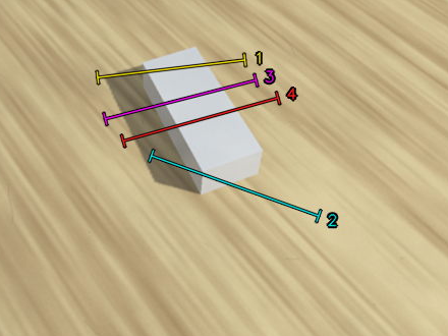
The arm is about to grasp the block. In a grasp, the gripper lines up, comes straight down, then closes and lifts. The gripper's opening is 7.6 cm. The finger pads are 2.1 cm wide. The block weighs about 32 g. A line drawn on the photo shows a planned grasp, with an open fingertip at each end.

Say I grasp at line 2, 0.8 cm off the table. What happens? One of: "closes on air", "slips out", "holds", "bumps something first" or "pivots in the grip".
slips out
